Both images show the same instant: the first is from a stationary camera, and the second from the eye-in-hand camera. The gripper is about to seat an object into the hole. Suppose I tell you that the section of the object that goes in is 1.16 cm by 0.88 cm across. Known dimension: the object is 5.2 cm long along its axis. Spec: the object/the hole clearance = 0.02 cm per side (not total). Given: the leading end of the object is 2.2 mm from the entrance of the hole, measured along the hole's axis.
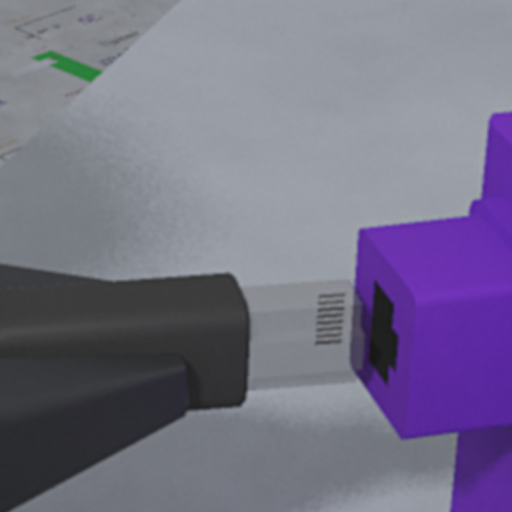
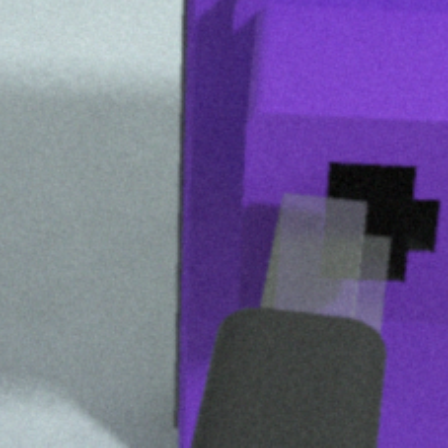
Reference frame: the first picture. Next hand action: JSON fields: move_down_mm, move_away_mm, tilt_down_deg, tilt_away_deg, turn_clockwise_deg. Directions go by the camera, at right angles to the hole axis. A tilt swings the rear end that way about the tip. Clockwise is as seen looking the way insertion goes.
{"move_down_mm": 0.8, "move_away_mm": -3.9, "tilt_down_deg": 3, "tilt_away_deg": -4, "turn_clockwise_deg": -1}
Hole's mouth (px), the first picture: (381, 333)
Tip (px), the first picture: (353, 330)
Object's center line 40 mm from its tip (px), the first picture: (45, 354)
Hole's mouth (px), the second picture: (367, 223)
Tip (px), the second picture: (320, 252)
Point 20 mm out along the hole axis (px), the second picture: (369, 405)
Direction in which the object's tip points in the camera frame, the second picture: [0.05, -0.47, 0.88]
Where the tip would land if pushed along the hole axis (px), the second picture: (320, 234)
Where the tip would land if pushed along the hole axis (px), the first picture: (370, 328)

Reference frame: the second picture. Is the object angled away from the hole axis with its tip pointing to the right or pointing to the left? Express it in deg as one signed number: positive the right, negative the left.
5

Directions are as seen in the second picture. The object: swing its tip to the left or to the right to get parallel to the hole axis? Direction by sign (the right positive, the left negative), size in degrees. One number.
-5
